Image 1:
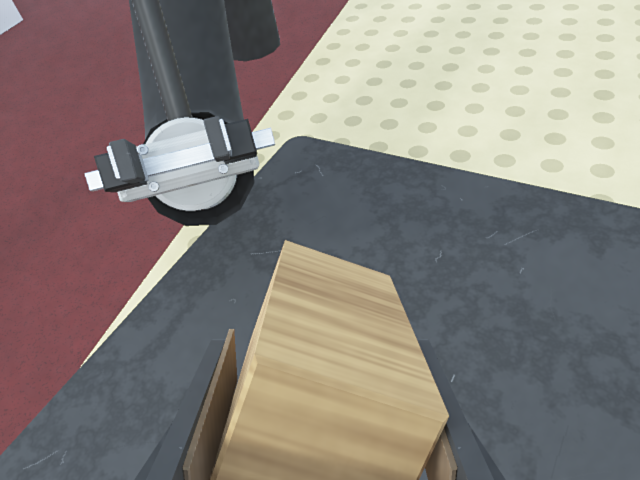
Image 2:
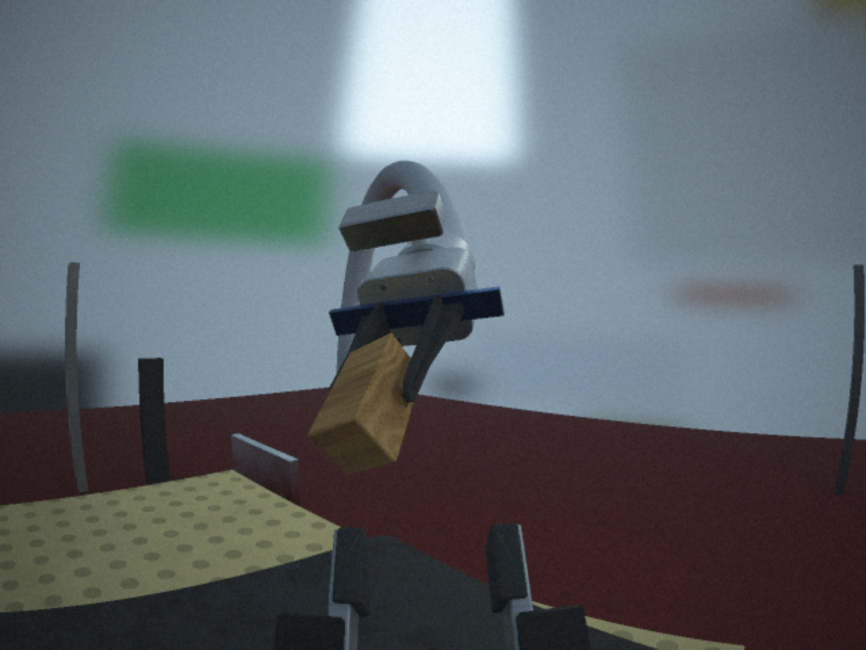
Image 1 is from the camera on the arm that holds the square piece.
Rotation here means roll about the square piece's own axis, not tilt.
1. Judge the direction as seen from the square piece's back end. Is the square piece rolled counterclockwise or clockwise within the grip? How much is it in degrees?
Clockwise, 19°
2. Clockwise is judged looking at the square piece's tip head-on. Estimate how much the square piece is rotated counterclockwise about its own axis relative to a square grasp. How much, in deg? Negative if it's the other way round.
19
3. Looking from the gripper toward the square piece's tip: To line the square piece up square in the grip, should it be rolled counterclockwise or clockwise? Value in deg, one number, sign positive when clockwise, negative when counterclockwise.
-19
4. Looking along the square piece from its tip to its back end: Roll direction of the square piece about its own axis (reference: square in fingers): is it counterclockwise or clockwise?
Counterclockwise
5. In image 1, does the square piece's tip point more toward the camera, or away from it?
Away
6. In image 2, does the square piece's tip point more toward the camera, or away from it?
Toward
